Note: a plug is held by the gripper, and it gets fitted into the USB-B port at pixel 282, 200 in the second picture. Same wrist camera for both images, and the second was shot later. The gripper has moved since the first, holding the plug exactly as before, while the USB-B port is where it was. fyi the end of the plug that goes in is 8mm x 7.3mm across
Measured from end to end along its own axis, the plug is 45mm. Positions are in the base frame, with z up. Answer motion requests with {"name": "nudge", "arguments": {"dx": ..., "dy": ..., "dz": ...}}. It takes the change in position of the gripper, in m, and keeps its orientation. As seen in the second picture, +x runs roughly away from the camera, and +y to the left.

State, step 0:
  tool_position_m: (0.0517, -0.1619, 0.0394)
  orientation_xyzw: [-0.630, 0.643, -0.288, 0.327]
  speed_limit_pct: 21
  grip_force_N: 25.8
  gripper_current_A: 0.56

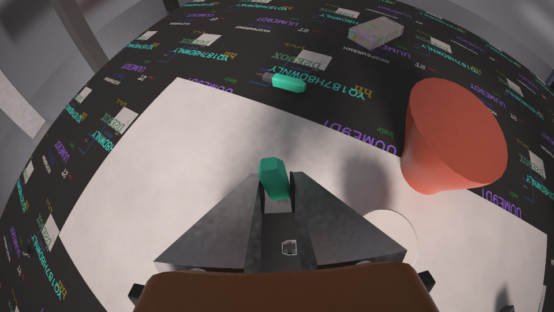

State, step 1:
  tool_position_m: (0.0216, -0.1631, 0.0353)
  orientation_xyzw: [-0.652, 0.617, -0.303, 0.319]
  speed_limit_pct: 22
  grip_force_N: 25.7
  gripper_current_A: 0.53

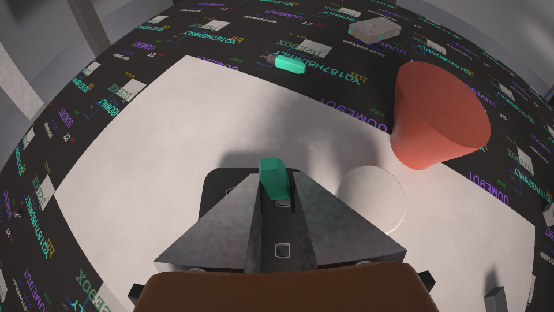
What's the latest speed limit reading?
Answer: 22%
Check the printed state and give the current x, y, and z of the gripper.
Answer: (0.0216, -0.1631, 0.0353)
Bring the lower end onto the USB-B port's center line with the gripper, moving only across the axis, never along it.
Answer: {"name": "nudge", "arguments": {"dx": 0.0000, "dy": 0.0002, "dz": 0.0000}}
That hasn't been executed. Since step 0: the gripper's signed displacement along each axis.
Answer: (-0.0301, -0.0012, -0.0041)
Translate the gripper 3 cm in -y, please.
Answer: {"name": "nudge", "arguments": {"dx": 0.0000, "dy": -0.0300, "dz": 0.0000}}
